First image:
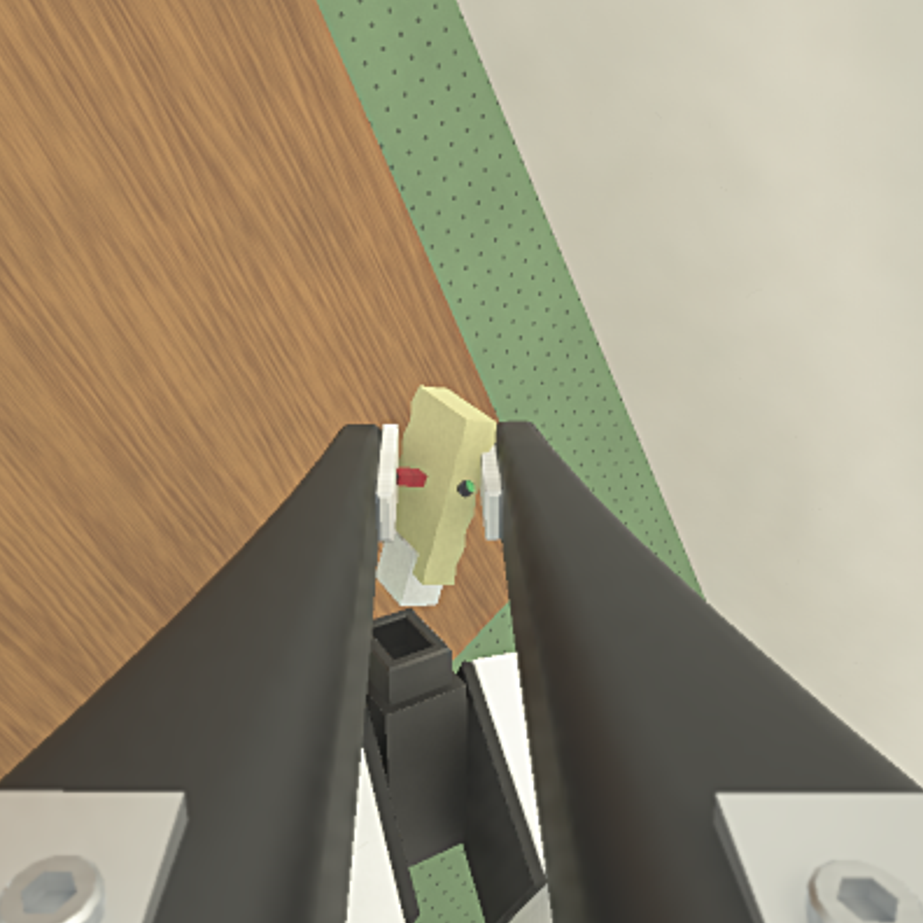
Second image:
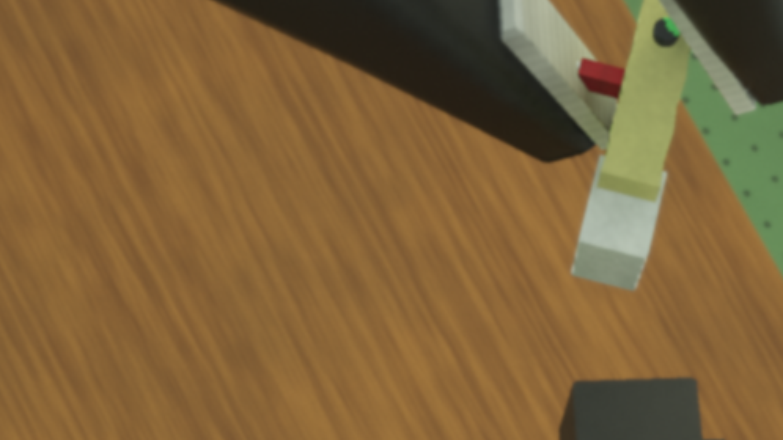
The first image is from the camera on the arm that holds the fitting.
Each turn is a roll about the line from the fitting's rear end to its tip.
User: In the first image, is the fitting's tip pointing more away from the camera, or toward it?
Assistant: Away

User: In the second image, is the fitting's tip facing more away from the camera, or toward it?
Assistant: Toward

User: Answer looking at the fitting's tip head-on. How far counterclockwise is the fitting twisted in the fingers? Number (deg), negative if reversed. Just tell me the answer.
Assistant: -29.7

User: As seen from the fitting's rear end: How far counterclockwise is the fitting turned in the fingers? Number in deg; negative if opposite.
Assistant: 29.7

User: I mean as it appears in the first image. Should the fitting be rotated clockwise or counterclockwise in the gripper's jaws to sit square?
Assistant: Clockwise

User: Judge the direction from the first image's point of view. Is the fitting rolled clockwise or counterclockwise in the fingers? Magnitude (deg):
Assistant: Counterclockwise, 29.7°
